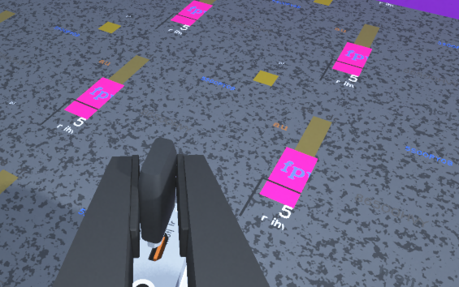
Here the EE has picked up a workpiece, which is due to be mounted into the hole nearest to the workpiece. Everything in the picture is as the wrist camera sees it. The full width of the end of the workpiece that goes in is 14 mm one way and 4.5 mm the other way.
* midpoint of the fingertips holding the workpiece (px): (158, 169)
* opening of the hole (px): (159, 246)

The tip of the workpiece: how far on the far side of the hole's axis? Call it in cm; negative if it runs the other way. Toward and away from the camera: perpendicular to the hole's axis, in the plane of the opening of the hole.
0.00
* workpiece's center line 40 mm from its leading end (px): (157, 165)
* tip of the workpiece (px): (158, 233)
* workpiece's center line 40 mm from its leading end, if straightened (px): (157, 165)
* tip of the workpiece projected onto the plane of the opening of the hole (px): (159, 246)
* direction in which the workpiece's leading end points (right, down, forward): [0.00, 0.66, 0.76]
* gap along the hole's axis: 0.95 cm

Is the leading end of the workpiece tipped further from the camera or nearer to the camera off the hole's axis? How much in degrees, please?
nearer, 0.1 degrees
